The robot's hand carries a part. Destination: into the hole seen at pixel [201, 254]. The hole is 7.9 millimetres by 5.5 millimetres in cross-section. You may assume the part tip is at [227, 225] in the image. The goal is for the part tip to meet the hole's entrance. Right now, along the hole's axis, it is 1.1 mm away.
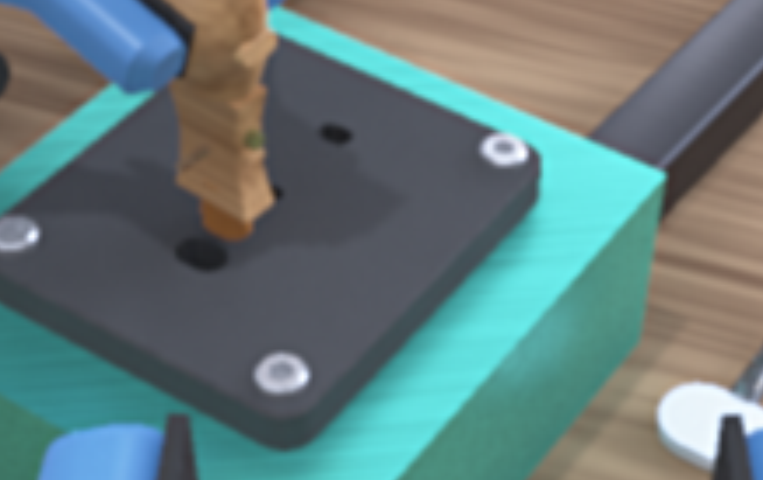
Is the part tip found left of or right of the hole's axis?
Right

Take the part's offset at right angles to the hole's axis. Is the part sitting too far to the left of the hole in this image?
No

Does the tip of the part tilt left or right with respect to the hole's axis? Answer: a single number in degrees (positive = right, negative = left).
0

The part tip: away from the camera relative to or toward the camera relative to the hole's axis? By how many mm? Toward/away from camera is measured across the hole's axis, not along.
Away, 4.2 mm

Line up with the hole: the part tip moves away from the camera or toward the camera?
Toward

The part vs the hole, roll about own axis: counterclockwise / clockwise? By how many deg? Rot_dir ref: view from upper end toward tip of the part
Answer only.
Clockwise, 4°
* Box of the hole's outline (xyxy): [174, 237, 228, 272]
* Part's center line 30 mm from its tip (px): [211, 46]
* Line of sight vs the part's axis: 48°
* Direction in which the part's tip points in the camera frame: [-0.03, 0.67, 0.74]
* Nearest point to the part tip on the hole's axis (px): [200, 248]
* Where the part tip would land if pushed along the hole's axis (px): [228, 231]
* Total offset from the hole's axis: 5.7 mm
